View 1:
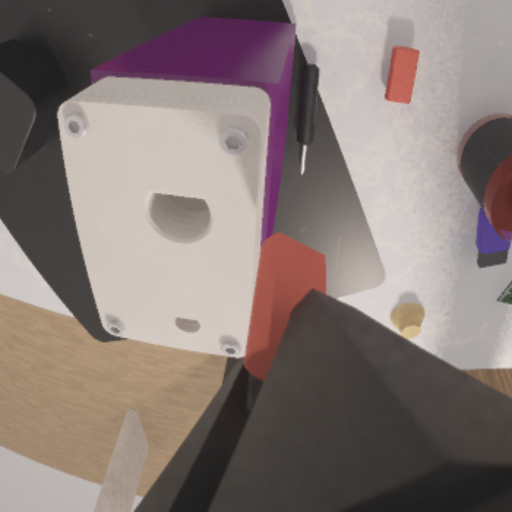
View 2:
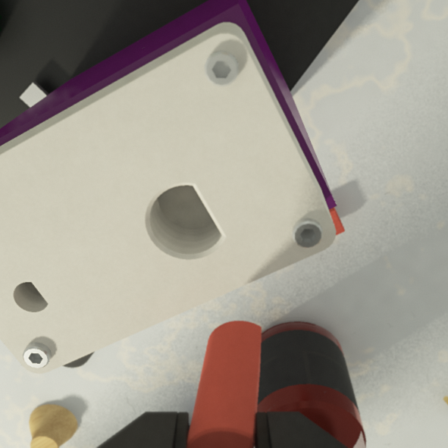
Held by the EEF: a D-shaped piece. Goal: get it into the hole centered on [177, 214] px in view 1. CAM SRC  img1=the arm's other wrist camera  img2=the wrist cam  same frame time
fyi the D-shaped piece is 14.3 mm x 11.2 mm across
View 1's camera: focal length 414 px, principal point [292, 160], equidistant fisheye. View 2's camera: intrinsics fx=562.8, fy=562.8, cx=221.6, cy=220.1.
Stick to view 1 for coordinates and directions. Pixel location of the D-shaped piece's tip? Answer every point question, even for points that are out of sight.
[293, 253]

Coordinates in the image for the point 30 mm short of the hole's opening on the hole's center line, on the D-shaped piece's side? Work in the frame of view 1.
[134, 304]

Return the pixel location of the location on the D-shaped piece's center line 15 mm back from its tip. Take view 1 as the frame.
[289, 307]

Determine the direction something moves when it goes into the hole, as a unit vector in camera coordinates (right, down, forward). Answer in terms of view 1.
[0.05, -0.44, 0.90]

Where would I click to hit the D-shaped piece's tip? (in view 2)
[241, 346]

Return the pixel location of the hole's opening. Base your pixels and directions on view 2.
[187, 222]

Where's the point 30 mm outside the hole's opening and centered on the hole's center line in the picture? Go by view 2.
[171, 303]

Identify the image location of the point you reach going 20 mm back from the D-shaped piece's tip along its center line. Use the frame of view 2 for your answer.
[232, 420]

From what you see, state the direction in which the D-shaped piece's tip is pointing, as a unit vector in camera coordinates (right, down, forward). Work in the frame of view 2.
[0.11, -0.46, 0.88]

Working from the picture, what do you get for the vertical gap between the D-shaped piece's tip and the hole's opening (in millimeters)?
7 mm

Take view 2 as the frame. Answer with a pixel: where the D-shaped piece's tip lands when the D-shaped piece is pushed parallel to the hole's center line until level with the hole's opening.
[241, 326]

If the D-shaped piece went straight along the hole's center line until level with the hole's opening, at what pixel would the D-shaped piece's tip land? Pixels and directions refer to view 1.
[294, 234]

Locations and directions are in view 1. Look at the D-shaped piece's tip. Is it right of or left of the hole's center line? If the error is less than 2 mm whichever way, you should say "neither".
Right

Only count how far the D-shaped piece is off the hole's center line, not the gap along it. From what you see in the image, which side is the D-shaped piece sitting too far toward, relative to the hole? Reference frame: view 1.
The right

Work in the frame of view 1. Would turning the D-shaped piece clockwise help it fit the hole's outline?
No.

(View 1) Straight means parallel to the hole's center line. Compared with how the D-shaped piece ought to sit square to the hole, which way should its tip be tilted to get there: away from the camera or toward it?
Away from the camera

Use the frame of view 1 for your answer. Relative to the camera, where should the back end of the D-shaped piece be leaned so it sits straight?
Toward the camera

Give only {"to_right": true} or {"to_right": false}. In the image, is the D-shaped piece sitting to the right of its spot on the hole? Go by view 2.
{"to_right": true}
